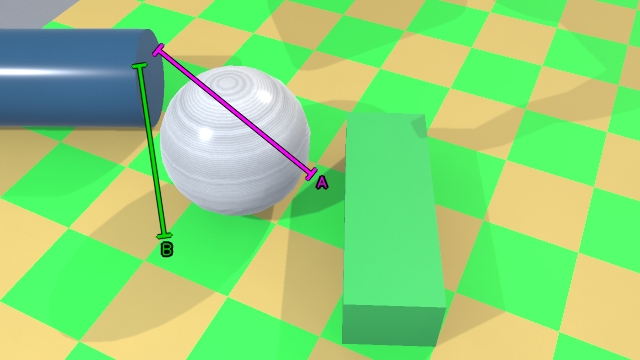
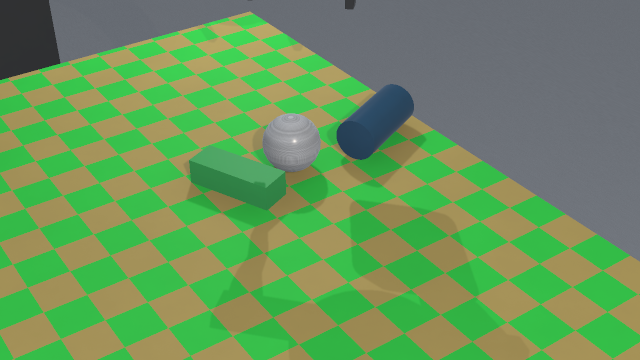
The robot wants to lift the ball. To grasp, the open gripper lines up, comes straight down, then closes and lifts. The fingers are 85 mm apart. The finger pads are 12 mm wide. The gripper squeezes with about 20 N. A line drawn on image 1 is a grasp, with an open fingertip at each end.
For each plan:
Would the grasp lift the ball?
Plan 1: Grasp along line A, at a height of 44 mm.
No.
